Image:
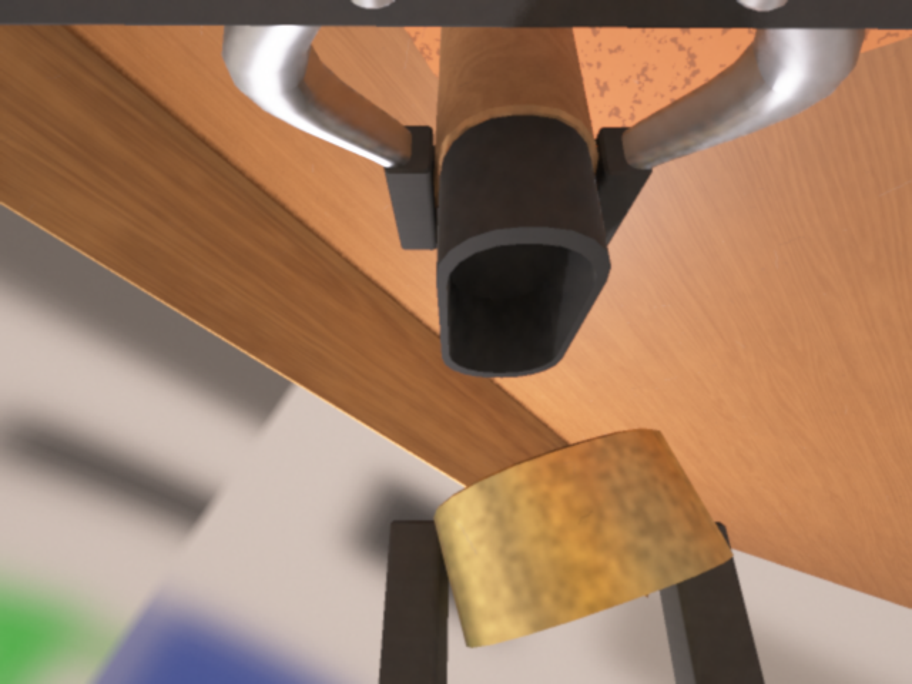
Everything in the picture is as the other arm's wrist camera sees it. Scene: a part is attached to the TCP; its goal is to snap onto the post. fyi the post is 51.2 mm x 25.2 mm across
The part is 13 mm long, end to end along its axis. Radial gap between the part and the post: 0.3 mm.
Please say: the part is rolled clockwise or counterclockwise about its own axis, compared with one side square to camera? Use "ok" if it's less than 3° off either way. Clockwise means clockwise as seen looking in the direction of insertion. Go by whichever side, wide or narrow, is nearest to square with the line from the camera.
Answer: Clockwise

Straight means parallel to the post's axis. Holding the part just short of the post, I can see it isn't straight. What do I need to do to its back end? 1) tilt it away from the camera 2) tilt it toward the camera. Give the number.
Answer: 1

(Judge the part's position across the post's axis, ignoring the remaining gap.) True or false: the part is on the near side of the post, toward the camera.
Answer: False

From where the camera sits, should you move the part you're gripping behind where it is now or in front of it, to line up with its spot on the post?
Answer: In front

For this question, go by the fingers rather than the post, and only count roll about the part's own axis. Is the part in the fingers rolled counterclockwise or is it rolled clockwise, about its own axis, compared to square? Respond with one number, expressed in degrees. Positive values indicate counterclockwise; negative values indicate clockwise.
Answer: -7

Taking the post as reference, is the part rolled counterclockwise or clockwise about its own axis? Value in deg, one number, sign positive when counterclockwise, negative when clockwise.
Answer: 1

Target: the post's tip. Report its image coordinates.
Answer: (510,326)

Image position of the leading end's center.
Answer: (532,502)

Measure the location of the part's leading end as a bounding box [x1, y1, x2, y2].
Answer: [433, 428, 659, 545]

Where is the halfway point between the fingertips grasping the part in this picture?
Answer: (547,522)

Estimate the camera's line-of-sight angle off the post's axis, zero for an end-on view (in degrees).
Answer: 62°

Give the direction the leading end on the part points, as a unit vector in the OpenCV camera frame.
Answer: [-0.28, -0.81, 0.52]

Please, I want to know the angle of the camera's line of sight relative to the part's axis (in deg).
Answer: 82°

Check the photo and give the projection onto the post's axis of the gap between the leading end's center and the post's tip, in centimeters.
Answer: 2.92 cm

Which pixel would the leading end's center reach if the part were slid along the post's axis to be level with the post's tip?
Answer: (521,331)

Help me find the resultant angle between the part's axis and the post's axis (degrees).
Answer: 18°
